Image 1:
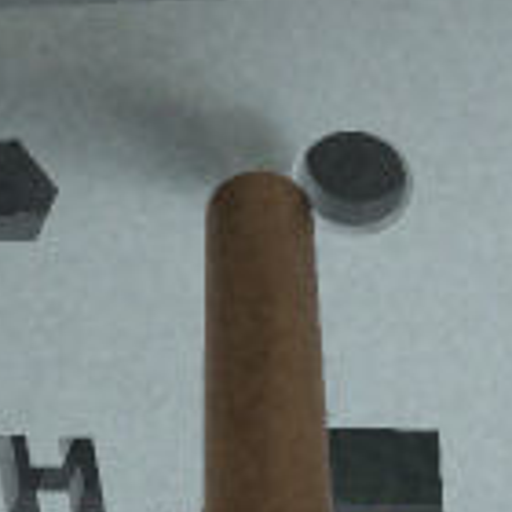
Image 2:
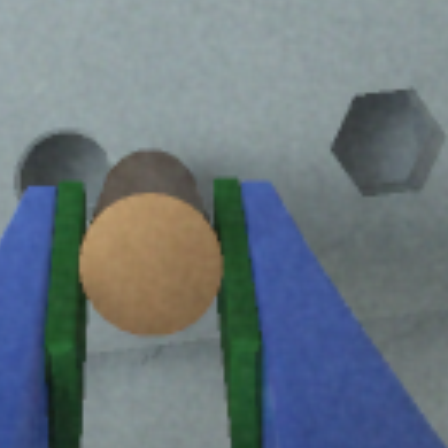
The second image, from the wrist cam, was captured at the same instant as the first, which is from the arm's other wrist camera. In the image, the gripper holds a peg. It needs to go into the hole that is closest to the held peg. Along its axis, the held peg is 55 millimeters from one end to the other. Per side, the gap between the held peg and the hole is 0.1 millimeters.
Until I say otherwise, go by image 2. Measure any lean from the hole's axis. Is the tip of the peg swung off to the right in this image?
Yes.
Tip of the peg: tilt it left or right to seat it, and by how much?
Left by 9°
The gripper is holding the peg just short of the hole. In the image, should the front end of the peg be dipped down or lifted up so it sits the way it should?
up
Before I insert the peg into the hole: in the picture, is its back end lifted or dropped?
Lifted
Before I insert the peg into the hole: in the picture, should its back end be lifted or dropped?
Dropped
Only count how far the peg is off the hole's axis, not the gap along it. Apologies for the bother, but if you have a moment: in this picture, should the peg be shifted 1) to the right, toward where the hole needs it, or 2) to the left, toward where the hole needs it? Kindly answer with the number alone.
2
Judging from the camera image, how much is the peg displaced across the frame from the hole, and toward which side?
7.1 mm toward the right
